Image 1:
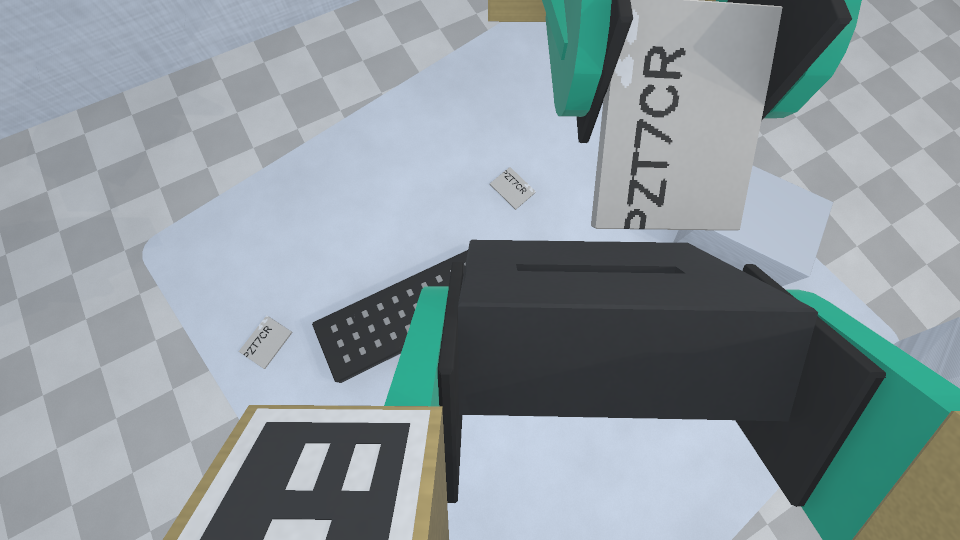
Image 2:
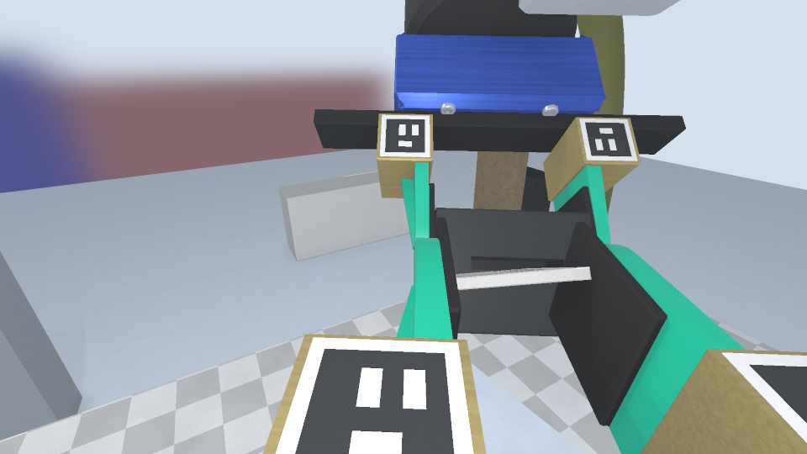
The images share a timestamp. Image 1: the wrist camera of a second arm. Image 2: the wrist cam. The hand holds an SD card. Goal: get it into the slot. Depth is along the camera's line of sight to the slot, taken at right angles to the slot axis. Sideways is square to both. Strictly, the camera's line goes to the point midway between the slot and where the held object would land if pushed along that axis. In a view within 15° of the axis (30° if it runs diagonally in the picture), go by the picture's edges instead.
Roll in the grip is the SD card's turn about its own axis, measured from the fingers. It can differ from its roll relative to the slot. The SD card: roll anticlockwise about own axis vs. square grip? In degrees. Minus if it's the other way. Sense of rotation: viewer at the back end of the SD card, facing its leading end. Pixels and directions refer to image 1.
7

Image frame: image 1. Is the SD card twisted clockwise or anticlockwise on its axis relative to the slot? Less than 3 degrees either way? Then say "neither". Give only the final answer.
anticlockwise

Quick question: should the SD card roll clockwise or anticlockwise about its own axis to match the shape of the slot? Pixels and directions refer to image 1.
clockwise

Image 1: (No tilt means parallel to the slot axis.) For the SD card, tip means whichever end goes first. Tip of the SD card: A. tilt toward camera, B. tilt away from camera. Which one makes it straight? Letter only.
B

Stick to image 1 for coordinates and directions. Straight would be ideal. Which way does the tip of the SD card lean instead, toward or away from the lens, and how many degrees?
Toward the lens, 2°

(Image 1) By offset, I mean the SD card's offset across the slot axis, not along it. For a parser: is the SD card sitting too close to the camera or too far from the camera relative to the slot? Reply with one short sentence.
It is too far from the camera.
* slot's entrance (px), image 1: (598, 268)
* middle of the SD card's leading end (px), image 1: (665, 228)
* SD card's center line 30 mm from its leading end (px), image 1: (696, 18)
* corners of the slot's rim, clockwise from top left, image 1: (515, 264), (675, 266), (686, 273), (517, 271)
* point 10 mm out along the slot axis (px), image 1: (604, 204)
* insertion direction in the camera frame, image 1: [-0.01, 0.95, 0.30]
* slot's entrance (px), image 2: (517, 264)
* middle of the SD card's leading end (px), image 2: (481, 276)
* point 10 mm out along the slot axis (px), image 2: (530, 262)
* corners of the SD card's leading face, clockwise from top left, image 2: (435, 275), (528, 268), (529, 276), (435, 284)
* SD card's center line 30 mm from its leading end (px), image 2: (515, 278)
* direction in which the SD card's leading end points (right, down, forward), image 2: [0.03, 0.12, 0.99]
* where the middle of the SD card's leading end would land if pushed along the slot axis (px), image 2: (477, 276)
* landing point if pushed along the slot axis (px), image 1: (660, 263)

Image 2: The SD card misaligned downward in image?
Yes

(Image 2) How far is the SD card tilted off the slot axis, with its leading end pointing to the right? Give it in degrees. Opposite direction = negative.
1
